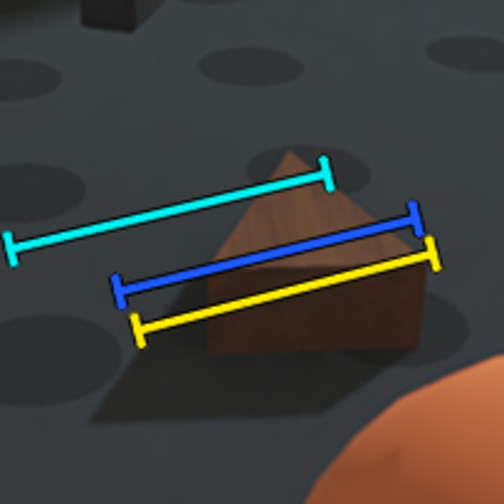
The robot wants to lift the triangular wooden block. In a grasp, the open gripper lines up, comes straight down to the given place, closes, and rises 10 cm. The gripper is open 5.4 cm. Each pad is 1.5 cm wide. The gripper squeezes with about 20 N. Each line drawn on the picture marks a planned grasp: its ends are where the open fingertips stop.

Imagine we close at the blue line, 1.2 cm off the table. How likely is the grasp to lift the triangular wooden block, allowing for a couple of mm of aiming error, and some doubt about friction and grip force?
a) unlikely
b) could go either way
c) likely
c
